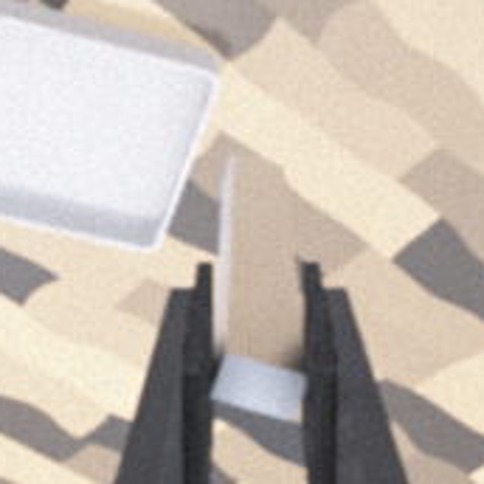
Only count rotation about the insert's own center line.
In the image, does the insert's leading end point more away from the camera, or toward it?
Away
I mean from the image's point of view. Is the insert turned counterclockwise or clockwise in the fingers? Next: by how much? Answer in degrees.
Clockwise, 18.4°
